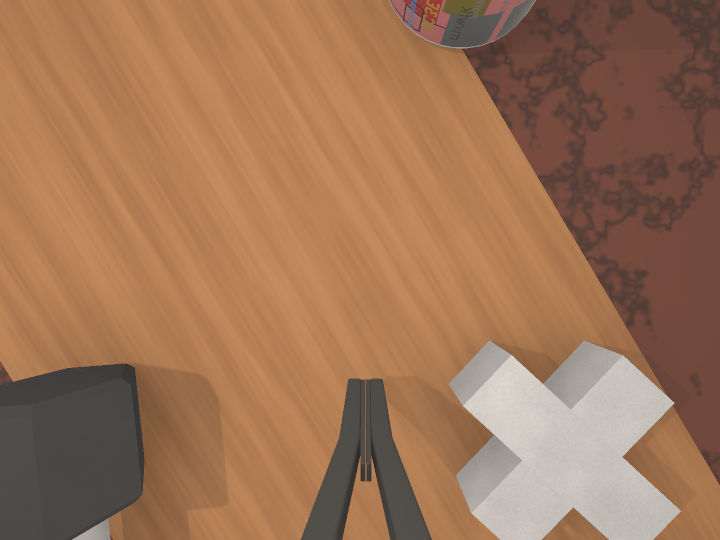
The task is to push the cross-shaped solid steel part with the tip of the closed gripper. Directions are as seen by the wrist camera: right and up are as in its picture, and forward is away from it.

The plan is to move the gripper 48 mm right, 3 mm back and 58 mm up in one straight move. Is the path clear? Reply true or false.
true

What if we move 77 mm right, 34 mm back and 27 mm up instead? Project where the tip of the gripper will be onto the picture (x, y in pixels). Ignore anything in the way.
(622, 335)

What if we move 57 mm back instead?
(369, 464)
